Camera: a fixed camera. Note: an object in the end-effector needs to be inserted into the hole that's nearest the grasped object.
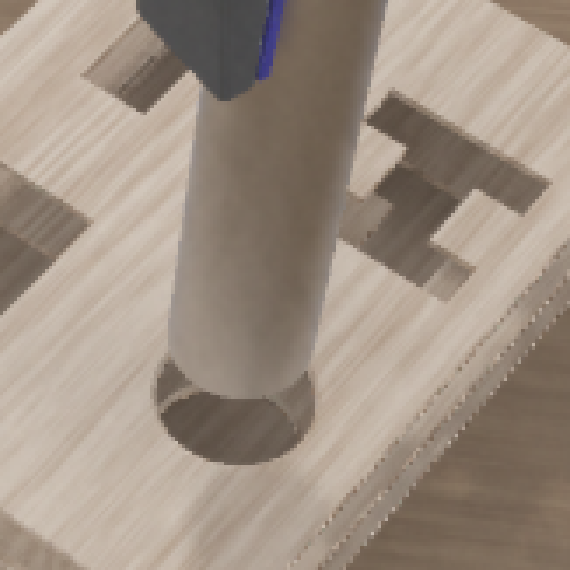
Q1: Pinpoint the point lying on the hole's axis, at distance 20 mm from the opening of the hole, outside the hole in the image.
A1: x=248, y=325
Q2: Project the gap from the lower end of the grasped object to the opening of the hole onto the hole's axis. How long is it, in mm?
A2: 13 mm
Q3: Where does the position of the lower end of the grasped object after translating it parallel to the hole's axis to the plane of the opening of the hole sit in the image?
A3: x=231, y=391
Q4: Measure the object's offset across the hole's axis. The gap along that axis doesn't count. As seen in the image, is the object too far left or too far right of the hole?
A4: Too far left
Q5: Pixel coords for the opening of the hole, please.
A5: x=235, y=395
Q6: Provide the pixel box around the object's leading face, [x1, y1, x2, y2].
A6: [178, 296, 300, 395]
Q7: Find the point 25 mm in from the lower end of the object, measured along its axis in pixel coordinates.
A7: x=255, y=251
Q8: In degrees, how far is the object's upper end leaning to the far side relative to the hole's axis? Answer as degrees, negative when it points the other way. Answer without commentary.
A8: 0
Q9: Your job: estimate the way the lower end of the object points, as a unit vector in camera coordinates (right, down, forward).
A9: [0.01, 0.53, 0.85]
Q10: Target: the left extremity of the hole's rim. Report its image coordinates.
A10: x=156, y=382
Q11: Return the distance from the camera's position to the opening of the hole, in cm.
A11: 48.4 cm
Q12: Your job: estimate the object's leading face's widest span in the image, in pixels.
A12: 122
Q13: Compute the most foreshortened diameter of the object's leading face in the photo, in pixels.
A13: 98
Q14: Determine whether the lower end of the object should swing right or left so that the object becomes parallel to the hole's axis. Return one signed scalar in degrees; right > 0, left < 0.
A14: 0
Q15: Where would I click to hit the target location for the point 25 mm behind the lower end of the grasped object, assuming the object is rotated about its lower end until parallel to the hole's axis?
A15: x=255, y=252
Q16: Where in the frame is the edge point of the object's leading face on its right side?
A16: x=299, y=355
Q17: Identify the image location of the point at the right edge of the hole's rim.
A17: x=315, y=409
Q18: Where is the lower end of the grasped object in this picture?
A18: x=239, y=345
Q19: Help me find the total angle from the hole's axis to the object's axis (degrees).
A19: 0
